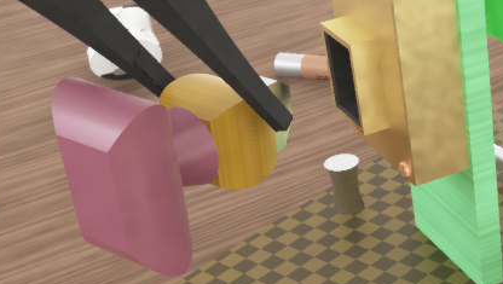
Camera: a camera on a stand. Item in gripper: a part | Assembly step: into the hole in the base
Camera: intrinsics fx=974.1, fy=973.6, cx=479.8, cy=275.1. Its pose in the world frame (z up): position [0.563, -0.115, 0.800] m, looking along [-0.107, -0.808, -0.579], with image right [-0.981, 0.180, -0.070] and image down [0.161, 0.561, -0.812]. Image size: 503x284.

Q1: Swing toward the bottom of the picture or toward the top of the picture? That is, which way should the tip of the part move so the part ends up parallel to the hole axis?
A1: Down

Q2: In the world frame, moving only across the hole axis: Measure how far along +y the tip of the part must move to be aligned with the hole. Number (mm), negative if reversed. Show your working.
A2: Move toward the bottom of the picture ≈ -0.8 mm, along [-0.14, 0.39, -0.91]
Move to the far side ≈ 2.5 mm, along [0.31, -0.86, -0.42]
y: -0.8 × 0.39 + 2.5 × -0.86 = -2.5 mm
=> -2.5

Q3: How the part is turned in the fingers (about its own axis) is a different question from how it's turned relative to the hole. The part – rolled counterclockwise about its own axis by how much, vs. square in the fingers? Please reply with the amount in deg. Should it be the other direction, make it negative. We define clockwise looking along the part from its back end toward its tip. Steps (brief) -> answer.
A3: Across its tip, its midline runs from [280, 83] to [283, 113]
Square in the fingers, that would run from [277, 83] to [286, 113]
So it's rolled about 14° clockwise
=> -14

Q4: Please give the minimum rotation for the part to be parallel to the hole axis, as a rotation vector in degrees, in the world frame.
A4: [-1, 4, -28]

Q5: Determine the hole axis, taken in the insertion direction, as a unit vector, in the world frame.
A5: [-0.94, -0.34, 0.00]

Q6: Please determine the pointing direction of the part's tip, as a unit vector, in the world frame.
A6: [-0.67, -0.74, -0.07]

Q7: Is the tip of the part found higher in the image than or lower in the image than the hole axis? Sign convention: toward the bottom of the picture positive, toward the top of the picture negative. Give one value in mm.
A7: +0.8

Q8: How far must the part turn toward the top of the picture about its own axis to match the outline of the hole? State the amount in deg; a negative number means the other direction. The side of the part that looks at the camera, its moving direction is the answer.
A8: +2

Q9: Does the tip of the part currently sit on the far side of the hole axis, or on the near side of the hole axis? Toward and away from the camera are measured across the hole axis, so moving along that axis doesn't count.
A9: Near side

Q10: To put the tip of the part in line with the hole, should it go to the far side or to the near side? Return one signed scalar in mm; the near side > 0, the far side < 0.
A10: -2.5

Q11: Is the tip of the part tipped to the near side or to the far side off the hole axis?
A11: Far side

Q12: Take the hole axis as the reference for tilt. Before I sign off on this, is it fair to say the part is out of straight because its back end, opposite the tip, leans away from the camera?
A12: No
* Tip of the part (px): [282, 98]
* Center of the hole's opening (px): [342, 79]
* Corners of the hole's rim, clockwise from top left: [324, 33], [348, 51], [359, 124], [336, 104]
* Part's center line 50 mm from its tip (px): [180, 150]
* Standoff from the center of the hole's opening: 24.9 mm
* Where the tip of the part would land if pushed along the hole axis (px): [344, 80]
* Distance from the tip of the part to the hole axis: 2.6 mm
